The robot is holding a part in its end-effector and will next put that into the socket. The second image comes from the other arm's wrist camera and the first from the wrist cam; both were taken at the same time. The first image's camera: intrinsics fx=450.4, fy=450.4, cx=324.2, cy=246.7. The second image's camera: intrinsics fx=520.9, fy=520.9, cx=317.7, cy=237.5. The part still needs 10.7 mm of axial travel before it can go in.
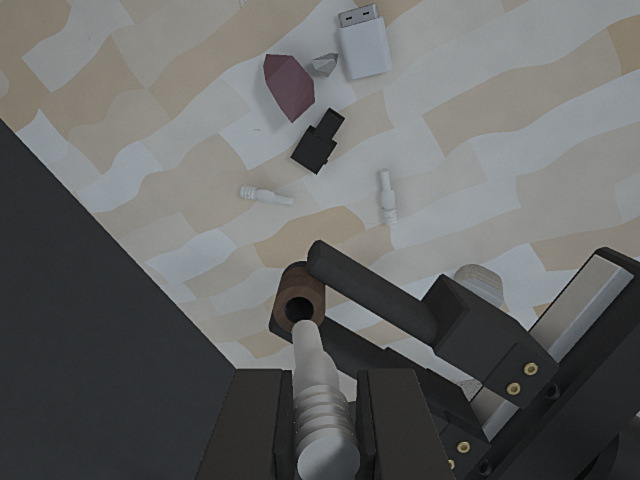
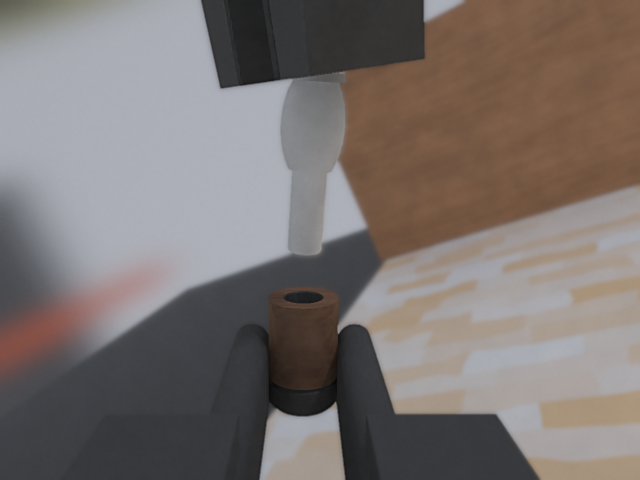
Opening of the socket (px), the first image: [299, 310]
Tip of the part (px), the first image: [305, 331]
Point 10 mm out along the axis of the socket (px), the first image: [297, 326]
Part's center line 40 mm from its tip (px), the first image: [324, 435]
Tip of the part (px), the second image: [304, 250]
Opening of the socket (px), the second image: [303, 297]
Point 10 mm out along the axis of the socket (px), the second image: [303, 250]
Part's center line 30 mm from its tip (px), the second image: [314, 97]
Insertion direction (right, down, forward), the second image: [-0.01, 0.98, 0.20]
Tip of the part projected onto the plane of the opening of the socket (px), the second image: [304, 300]
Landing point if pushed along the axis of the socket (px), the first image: [306, 314]
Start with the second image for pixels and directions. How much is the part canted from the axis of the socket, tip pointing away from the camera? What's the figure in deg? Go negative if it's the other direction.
7
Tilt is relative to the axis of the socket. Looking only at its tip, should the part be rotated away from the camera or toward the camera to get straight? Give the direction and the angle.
Toward the camera, 7°
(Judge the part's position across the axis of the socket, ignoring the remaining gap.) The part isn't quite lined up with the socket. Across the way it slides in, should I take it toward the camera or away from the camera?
away
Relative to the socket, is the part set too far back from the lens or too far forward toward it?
Too far forward toward the lens, 2.4 mm.
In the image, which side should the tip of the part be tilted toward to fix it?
Right
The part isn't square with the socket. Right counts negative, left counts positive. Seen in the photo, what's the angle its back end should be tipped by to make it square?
3°
